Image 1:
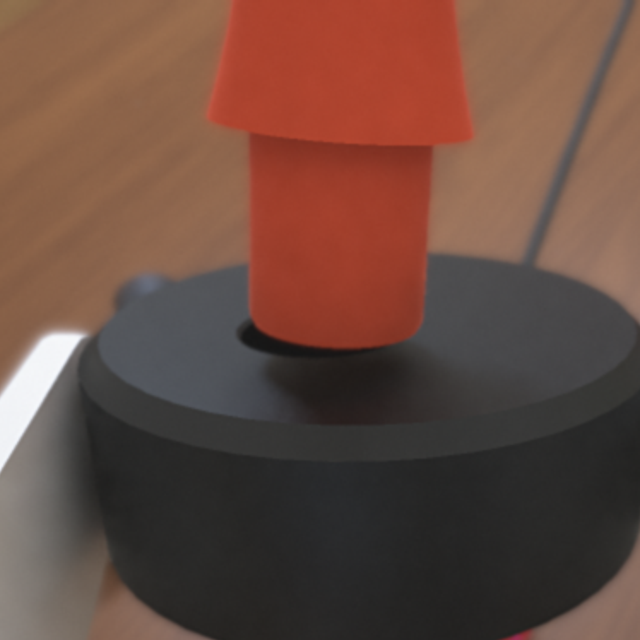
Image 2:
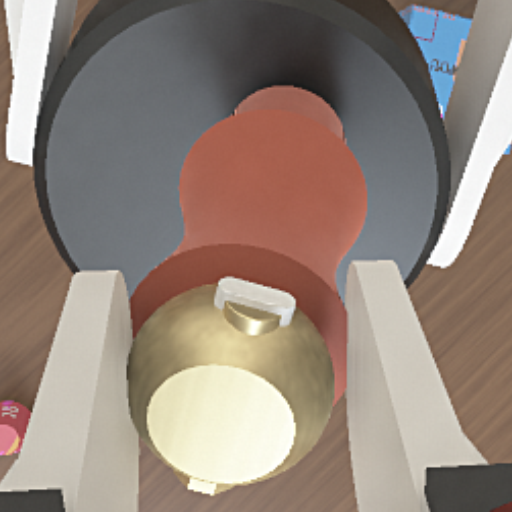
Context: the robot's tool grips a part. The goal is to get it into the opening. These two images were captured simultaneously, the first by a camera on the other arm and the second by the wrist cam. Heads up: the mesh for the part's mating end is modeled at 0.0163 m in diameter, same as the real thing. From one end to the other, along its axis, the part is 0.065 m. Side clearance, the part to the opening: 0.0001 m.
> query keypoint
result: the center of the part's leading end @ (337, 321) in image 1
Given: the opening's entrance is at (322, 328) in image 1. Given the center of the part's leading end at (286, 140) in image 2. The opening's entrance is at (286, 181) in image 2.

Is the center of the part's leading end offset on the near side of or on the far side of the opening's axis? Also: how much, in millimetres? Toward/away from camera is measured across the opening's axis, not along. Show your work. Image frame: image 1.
Image 1: tip at (337, 321), opening at (322, 328)
Image 2: tip at (286, 140), opening at (286, 181)
Let g be the gap along the axis, d the offset away from image 1's camera, and s the offset to the right in image 1
s ≈ 1.5 mm
In image 1 it looks 0.6 mm out along the axis: 0.95 g + 0.32 d = 0.6
In image 2 it looks -5.6 mm out along the axis: 0.42 g + 0.89 d - 0.16 s = -5.6
Solving: g = 3.2 mm, d = -7.5 mm
So: near side, 7.5 mm
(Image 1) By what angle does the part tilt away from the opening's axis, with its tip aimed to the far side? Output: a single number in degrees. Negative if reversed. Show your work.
If it were straight, the part would be seen about 71° from end-on
It's seen about 73° from end-on
Its rear end leans 73 - 71 = 2° to the far side, so its tip points to the near side
So: -2
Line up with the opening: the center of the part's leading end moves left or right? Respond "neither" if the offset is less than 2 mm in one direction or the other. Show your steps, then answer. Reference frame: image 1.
Tip at (337, 321), opening at (322, 328)
Gap along the axis ≈ 3.2 mm
Pushed straight in, it lands at (338, 352)
Its miss has a component of 15.3 px right
Scale that way ≈ 10.11 px/mm
Offset = 15.3 / 10.11 = 1.5 mm
So: neither
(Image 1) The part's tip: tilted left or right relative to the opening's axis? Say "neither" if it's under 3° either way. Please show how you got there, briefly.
Tip at (337, 321)
20 mm back along its center line: (343, 102)
If it were straight, that would be at (326, 102)
The difference has a component of 17.4 px right
At about 11.56 px/mm, that's 17.4 / 11.56 = 1.5 mm
Its rear end leans asin(1.5 / 20) = 4° that way, so its tip points left
So: left
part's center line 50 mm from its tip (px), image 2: (241, 336)
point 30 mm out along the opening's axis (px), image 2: (282, 287)
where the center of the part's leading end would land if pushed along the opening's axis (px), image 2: (286, 131)
